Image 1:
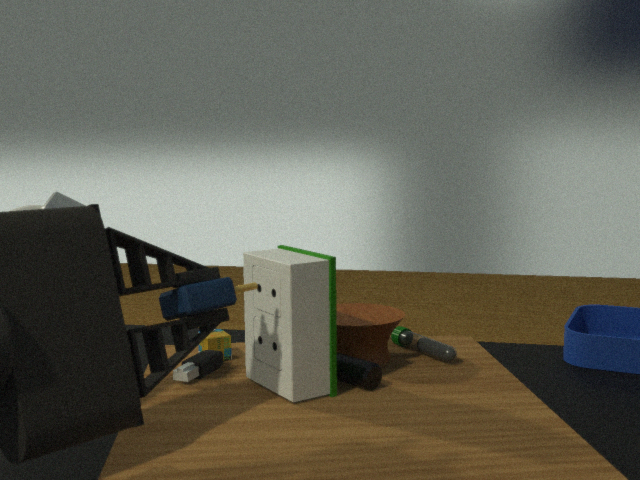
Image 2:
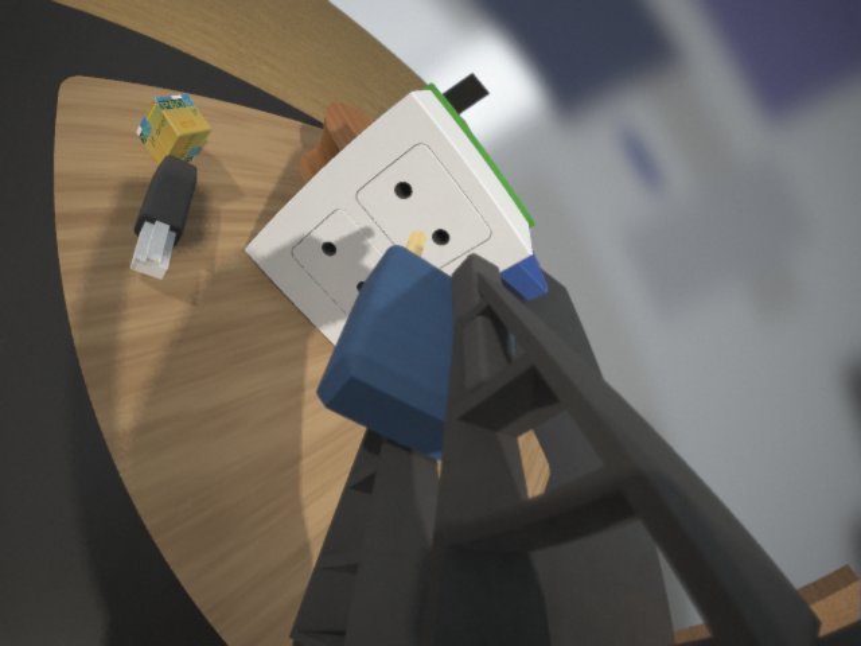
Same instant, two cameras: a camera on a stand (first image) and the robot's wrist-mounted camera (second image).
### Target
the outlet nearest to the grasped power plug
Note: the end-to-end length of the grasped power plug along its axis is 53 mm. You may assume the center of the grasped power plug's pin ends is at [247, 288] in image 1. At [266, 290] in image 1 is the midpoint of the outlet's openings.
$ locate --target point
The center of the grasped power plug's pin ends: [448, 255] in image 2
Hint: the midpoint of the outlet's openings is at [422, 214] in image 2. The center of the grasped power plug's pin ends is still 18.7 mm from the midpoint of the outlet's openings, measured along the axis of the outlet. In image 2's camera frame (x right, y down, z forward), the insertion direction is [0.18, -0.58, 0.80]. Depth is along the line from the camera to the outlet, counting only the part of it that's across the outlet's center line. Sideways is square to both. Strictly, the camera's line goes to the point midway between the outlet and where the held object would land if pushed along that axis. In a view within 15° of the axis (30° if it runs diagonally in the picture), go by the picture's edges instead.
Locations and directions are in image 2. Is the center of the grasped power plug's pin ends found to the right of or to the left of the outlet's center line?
right

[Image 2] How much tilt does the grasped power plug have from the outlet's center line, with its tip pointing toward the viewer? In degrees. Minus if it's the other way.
+5.5

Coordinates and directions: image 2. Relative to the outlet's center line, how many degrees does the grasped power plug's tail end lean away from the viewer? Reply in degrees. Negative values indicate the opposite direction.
+5.5

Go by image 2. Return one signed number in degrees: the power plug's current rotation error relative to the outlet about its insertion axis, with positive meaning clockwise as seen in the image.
-17.5

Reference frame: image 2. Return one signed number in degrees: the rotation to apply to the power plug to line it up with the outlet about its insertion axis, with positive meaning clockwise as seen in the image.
17.5
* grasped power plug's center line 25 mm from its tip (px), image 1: [213, 295]
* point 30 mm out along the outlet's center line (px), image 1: [224, 296]
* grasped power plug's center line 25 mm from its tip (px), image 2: [435, 317]
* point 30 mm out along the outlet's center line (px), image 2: [397, 255]
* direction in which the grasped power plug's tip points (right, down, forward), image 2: [0.14, -0.67, 0.73]
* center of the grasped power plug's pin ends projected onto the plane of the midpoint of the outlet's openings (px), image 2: [456, 229]
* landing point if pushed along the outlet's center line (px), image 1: [274, 284]

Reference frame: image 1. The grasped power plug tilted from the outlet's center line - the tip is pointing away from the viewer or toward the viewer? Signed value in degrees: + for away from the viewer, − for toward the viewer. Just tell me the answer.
+5.8

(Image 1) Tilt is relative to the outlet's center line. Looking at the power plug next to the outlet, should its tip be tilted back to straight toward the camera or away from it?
Its tip should be tilted back toward the camera.

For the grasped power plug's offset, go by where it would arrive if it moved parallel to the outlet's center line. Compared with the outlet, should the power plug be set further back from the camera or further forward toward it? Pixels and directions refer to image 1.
Further back

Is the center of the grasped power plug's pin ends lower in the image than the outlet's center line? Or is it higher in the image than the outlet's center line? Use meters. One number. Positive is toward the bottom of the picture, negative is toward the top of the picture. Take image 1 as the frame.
-0.0032

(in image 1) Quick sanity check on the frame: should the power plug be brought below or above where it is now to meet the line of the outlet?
Below
